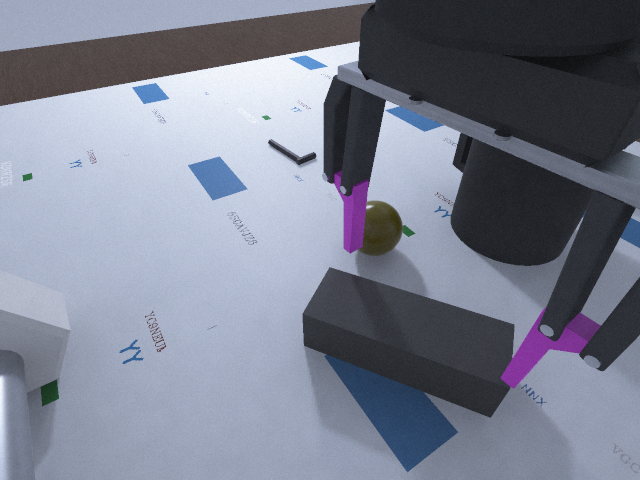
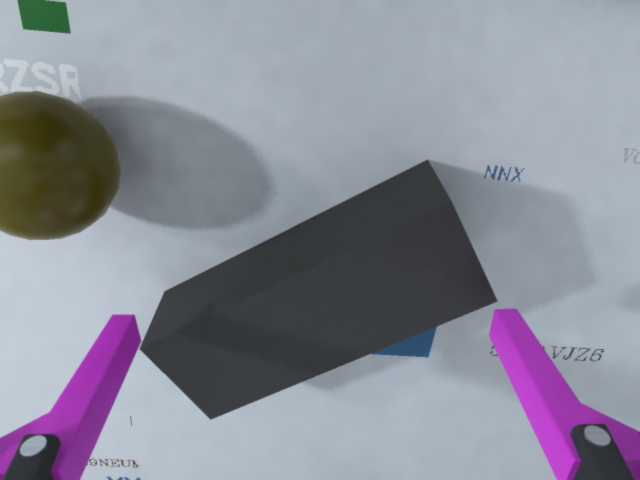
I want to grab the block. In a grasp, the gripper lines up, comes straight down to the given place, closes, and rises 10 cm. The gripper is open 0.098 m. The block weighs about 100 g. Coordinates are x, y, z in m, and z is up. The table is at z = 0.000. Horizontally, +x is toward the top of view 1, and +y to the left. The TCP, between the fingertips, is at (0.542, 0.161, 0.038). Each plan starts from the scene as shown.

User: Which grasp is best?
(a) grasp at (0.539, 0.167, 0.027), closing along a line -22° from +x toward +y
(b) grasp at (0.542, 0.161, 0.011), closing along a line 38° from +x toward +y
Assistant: (a)
